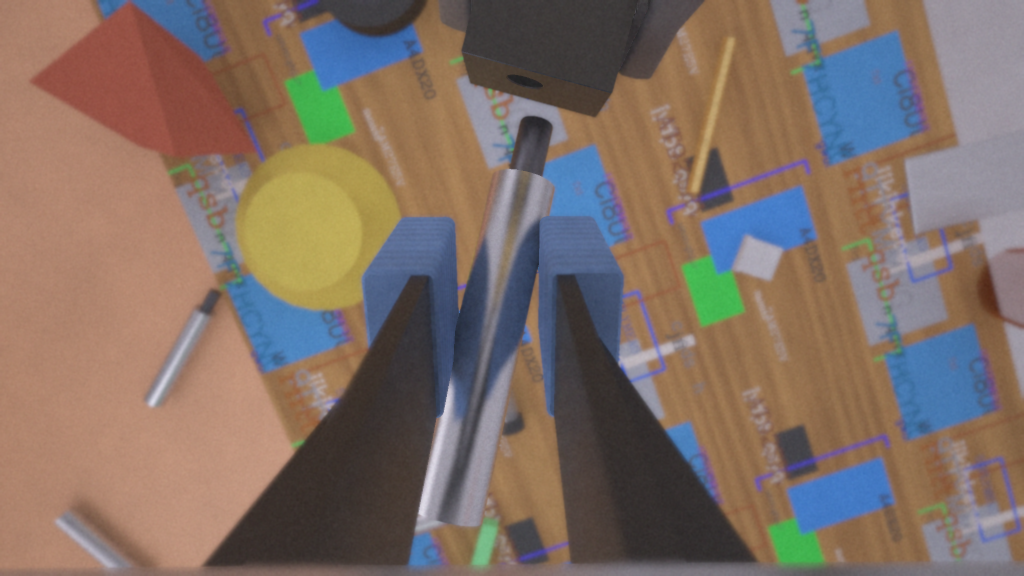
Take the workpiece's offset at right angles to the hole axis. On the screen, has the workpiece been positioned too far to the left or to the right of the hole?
It has been positioned too far to the right.
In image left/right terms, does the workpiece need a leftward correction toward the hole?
Yes
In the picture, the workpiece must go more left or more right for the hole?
More left
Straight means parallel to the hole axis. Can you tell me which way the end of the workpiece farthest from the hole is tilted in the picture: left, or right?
Right
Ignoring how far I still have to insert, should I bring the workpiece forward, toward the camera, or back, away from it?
I should bring it forward.
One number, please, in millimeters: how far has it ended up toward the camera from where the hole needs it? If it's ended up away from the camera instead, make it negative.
-1.5 mm
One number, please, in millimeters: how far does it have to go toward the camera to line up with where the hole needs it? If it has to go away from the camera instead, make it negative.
+1.5 mm
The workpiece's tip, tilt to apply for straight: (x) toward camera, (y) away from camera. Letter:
x
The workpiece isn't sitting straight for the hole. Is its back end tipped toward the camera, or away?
Toward
